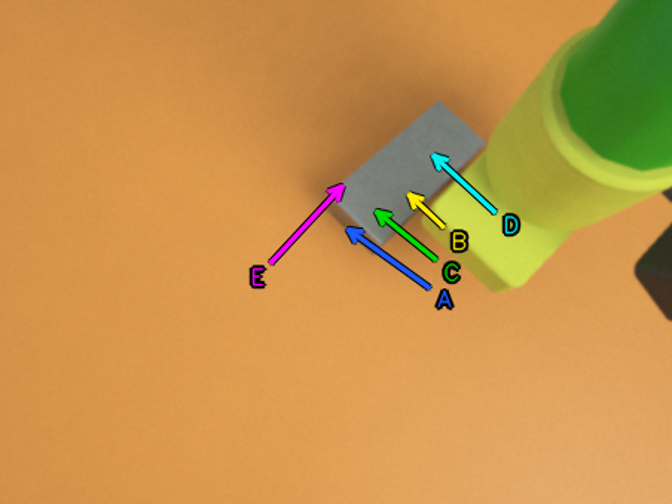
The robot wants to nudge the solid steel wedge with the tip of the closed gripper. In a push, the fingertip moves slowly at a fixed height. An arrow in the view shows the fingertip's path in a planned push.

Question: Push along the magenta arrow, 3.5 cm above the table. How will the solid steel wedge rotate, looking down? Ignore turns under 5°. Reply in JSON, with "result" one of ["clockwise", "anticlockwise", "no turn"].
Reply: {"result": "clockwise"}
